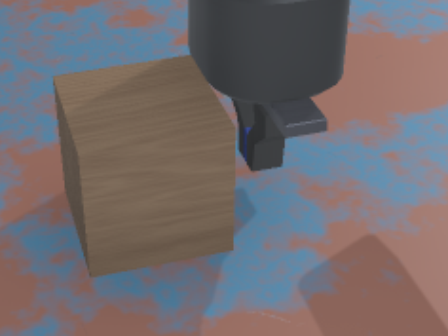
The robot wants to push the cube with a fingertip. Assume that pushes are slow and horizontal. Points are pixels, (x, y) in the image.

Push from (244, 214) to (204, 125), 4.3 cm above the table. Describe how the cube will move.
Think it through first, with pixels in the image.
In the image, it goes mostly up.
The center of mass is at (142, 162). Projected to the push's height, it's at (141, 136).
The push's line passes right of the center of mass.
Pushing up, right of the center of mass, turns it counterclockwise.
Answer: It slides, and turns counterclockwise by about 40° (seen from above).
